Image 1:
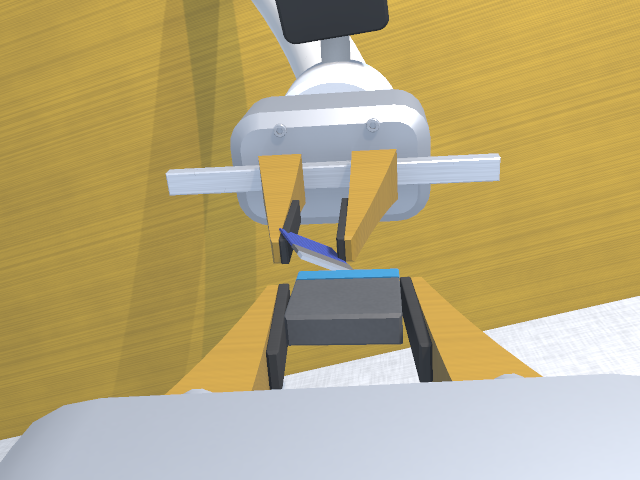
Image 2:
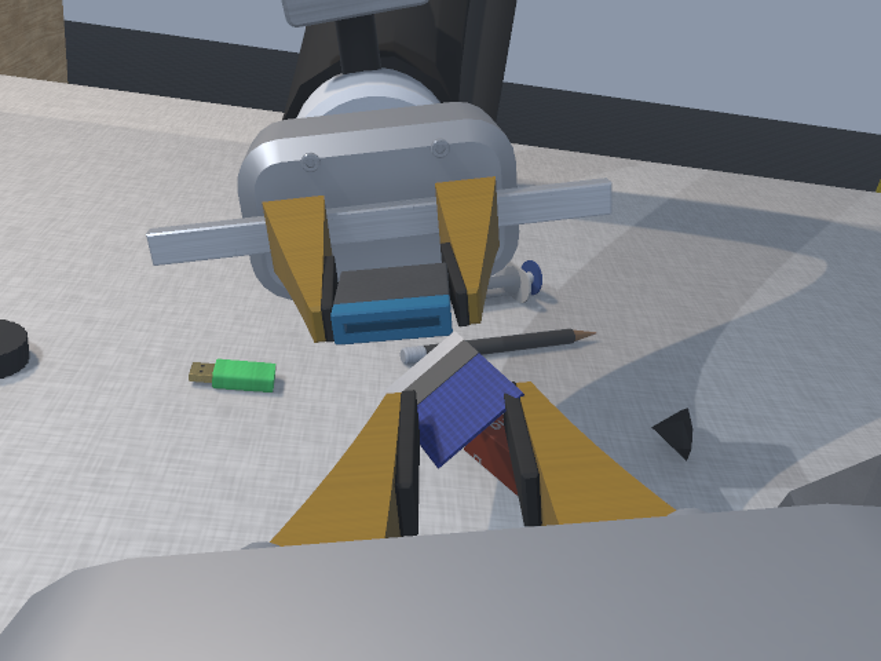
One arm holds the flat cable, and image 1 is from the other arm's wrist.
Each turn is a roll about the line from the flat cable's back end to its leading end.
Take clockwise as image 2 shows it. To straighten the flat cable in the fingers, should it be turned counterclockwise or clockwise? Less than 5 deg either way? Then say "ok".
Clockwise

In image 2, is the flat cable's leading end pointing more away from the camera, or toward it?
Away

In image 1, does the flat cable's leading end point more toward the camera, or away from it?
Toward

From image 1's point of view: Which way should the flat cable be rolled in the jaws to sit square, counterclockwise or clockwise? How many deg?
29 deg counterclockwise

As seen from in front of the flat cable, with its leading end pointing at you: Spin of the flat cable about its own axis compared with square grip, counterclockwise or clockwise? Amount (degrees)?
29 deg clockwise

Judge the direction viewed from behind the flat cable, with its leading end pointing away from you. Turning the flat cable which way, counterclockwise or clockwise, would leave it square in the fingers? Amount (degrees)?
29 deg clockwise
